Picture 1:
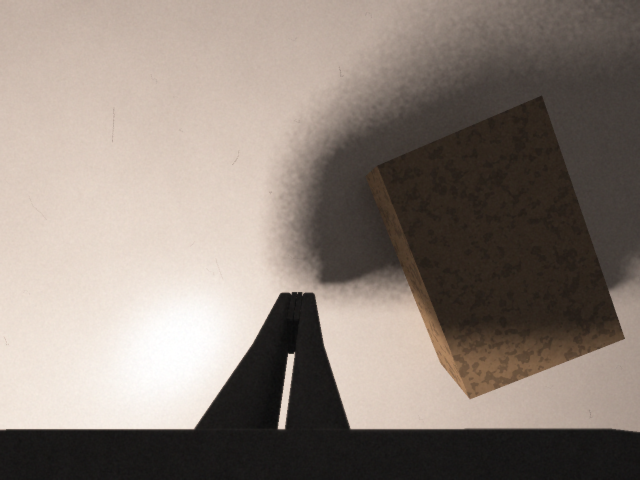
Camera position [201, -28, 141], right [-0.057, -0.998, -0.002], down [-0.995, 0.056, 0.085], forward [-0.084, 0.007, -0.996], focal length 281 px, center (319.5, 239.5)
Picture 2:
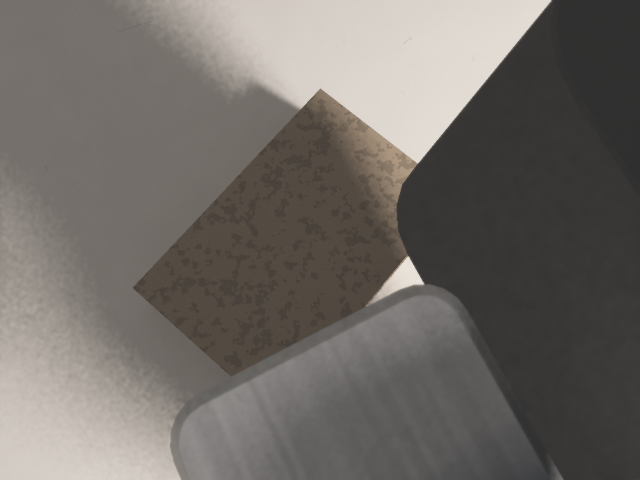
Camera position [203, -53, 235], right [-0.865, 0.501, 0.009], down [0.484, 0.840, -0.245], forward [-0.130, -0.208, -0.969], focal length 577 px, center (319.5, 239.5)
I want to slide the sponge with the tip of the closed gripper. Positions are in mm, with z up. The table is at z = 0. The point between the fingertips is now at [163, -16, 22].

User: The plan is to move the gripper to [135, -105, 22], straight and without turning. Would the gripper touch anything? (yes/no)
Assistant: yes

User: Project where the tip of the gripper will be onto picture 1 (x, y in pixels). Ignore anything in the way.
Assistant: [501, 357]

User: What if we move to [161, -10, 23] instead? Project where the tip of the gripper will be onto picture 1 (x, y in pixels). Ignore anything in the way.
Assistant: [284, 313]

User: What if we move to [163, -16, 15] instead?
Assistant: [298, 302]

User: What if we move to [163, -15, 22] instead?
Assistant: [295, 307]
